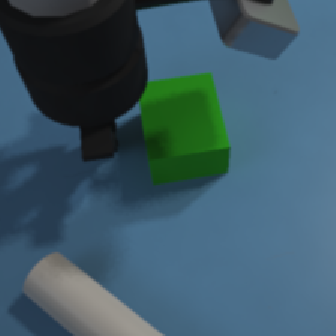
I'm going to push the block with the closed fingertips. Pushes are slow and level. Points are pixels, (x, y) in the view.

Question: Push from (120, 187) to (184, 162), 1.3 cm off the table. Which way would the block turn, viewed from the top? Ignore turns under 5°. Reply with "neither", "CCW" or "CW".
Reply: CCW
